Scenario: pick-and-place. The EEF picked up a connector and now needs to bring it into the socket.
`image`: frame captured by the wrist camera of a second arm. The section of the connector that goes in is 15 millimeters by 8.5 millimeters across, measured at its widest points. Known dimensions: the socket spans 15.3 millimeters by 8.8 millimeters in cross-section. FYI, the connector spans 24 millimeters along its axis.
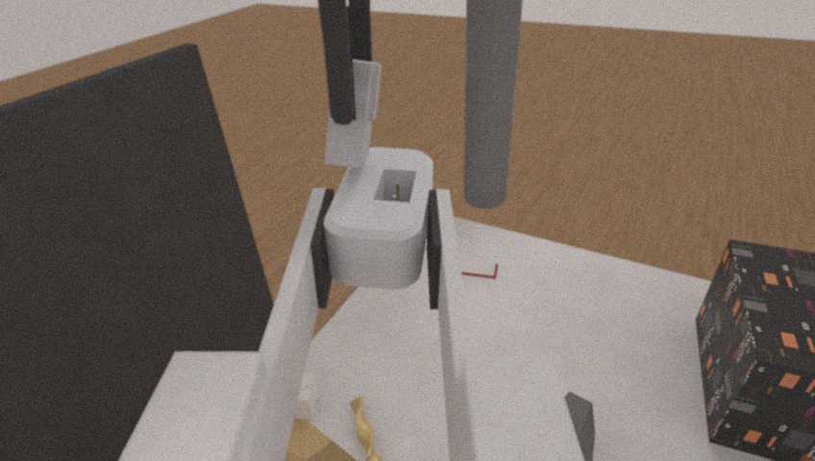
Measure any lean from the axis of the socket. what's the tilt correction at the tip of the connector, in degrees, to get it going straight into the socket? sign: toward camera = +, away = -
-16°
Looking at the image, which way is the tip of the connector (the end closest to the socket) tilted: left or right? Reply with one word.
left
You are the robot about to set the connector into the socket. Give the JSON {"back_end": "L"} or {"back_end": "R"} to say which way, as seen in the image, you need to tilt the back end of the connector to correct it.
{"back_end": "L"}
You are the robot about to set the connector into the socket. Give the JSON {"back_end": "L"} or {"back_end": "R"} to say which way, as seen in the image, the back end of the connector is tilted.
{"back_end": "R"}
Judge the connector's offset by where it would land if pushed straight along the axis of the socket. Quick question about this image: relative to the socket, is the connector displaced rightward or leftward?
It's displaced leftward.
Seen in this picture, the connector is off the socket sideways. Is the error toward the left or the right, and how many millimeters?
Toward the left, 11.8 mm
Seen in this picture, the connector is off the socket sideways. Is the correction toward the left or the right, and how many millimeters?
Toward the right, 11.8 mm
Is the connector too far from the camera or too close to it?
Too far from the camera, by 6.3 mm.
